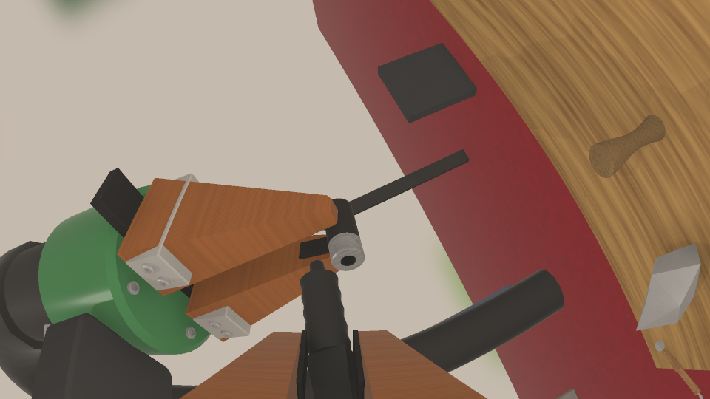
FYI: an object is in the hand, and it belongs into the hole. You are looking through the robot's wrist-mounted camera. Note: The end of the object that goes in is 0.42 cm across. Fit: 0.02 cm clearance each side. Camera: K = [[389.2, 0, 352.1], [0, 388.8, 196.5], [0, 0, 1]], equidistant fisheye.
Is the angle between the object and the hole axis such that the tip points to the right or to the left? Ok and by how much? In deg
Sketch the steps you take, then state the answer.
Tip at (316, 264)
30 mm back along its center line: (331, 359)
If it were straight, that would be at (331, 359)
The difference has a component of 0.0 px to the right
At about 4.25 px/mm, that's 0.0 / 4.25 = 0.0 mm
Its rear end leans asin(0.0 / 30) = 0° that way
So: 0°

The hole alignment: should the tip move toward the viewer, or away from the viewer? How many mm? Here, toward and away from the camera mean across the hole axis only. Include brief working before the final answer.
Tip at (316, 264), hole at (348, 260)
Gap along the axis ≈ 5.8 mm
Pushed straight in, it lands at (314, 249)
Its miss has a component of 16.8 px toward the viewer
Scale that way ≈ 2.19 px/mm
Offset = 16.8 / 2.19 = 7.7 mm
So: Away, 7.7 mm

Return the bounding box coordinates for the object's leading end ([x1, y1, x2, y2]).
[309, 259, 323, 269]

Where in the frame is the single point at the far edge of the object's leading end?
(317, 269)

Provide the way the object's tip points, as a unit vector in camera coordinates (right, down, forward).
[-0.17, -0.63, 0.76]

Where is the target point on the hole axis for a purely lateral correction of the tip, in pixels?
(351, 275)
